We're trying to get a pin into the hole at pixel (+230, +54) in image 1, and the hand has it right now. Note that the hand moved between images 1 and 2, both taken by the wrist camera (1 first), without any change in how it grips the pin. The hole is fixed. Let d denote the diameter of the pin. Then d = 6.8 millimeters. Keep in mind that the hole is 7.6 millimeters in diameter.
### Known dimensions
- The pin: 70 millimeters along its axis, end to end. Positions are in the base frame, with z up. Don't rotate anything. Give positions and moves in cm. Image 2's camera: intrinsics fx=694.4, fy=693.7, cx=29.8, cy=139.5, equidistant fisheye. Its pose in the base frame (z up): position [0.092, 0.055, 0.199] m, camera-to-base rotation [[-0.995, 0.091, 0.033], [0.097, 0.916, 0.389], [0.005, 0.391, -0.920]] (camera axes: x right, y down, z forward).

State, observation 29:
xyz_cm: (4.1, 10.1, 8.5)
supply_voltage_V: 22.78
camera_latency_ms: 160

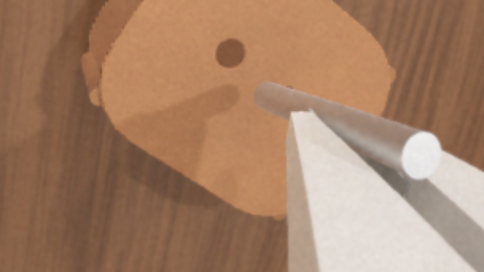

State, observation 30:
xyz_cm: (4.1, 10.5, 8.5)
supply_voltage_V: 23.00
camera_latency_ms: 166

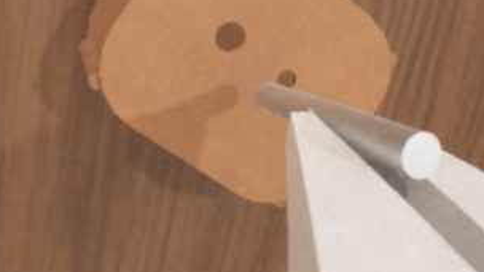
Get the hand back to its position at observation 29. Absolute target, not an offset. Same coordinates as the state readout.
(4.1, 10.1, 8.5)
